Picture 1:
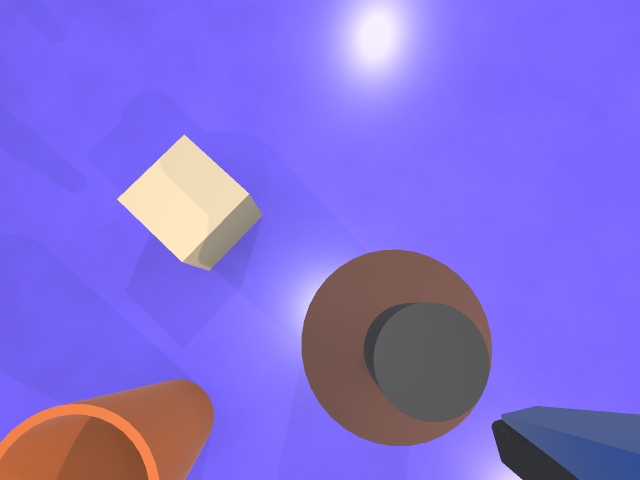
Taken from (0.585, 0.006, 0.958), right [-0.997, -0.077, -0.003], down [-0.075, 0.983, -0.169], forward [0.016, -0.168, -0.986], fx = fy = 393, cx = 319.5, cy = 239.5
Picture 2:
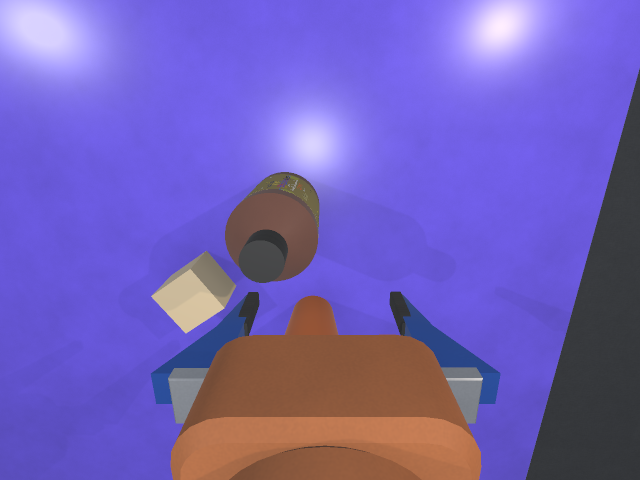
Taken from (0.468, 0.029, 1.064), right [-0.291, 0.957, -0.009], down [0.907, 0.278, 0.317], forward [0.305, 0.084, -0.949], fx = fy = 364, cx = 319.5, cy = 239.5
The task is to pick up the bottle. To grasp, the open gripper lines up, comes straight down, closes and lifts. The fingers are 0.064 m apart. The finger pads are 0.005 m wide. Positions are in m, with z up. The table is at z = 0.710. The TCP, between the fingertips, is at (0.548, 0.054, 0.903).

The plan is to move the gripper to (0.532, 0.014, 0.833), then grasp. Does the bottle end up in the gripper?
No

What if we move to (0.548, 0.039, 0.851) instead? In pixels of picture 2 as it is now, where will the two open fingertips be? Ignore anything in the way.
(249, 252) and (352, 252)

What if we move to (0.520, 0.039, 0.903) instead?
(242, 239) and (380, 238)

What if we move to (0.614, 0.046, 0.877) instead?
(229, 366) and (333, 366)

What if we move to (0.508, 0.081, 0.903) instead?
(336, 240) and (474, 240)

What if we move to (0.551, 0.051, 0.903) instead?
(252, 302) and (381, 301)

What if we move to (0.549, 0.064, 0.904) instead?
(279, 305) and (409, 305)

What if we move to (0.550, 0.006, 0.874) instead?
(184, 254) and (298, 253)

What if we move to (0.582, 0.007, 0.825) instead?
(202, 270) and (291, 269)
